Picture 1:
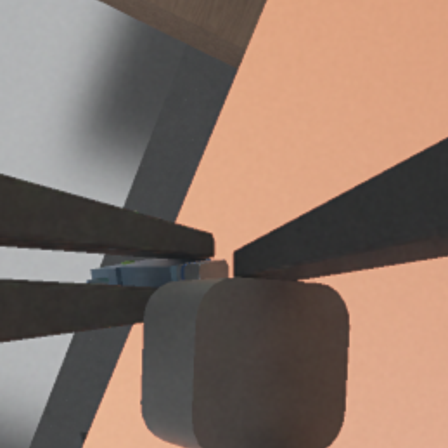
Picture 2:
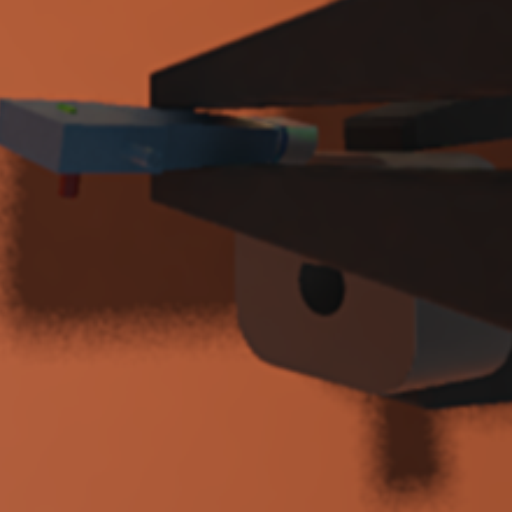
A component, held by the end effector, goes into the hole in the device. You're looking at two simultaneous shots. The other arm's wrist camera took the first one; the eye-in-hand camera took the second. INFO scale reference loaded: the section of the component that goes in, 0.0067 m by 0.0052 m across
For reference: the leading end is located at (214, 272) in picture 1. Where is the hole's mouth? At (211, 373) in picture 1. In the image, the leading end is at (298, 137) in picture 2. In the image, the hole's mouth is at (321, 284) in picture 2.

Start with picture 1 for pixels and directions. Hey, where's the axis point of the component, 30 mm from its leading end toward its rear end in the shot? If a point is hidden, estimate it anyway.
(136, 275)
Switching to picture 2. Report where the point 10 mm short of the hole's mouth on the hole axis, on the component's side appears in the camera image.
(256, 291)
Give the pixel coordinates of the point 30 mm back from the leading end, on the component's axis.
(86, 134)
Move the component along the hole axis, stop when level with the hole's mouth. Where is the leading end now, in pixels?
(311, 137)
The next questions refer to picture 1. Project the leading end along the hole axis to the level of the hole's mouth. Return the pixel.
(221, 271)
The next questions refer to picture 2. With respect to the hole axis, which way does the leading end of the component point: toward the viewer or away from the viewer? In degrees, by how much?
away, 1°
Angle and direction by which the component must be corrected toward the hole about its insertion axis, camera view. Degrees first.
12° counterclockwise
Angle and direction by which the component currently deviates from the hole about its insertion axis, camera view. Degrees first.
12° clockwise
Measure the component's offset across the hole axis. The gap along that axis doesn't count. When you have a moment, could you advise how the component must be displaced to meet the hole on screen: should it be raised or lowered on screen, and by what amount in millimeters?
Lowered, 18 mm
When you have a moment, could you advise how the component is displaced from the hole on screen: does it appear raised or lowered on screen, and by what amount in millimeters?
Raised, 18 mm
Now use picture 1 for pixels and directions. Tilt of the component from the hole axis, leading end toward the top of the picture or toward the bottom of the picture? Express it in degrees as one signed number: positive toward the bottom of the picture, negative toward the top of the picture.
1
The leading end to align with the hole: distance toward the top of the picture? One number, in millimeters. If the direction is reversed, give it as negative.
-18
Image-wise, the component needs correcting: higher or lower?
Lower
